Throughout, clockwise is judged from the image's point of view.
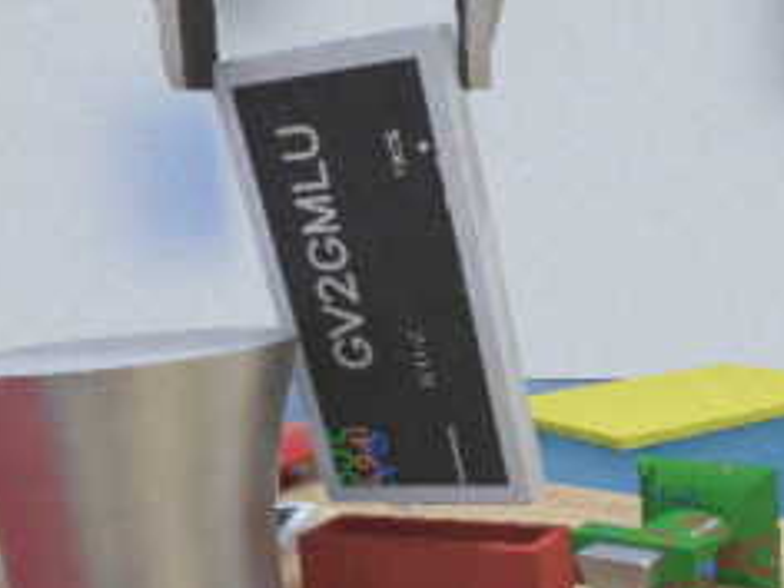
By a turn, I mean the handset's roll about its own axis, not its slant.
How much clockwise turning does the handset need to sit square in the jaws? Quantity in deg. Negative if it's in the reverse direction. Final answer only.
-21
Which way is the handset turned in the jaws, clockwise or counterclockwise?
clockwise
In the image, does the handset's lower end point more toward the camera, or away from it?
away
